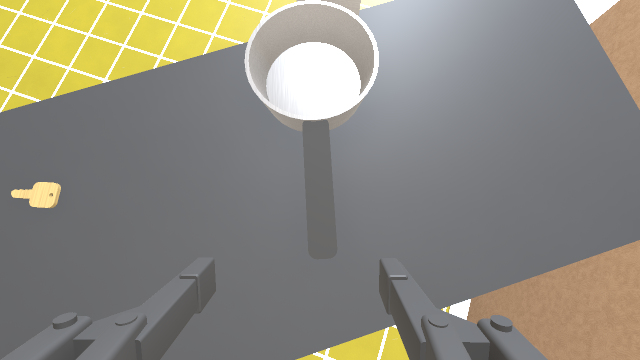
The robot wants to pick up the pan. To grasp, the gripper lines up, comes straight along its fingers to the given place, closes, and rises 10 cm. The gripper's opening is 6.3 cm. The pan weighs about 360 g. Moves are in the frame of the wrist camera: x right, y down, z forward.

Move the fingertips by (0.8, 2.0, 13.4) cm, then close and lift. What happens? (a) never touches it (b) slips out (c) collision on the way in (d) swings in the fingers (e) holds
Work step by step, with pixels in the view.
Open fingertips: (282, 246) and (356, 247)
Their height above the table: 1.5 cm
Way in: clear.
The fingers overlap it by 2.8 cm from their tips.
Width at the pads: 2.1 cm
Once gripped, the pads press on it head-on.
Weight: about 360 g
Center of mass: (313, 84)
That's more twist than the pads can resist.
Answer: d

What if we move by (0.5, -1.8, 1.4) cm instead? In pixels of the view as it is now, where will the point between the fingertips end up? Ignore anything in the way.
(310, 221)

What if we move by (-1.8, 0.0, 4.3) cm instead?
(269, 248)

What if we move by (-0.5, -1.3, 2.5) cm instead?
(290, 230)

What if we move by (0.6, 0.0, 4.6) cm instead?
(314, 247)

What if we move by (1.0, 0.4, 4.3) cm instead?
(322, 255)

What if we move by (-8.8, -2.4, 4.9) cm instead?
(145, 202)

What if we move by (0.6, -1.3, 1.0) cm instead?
(312, 235)

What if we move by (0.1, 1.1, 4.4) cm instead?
(305, 269)
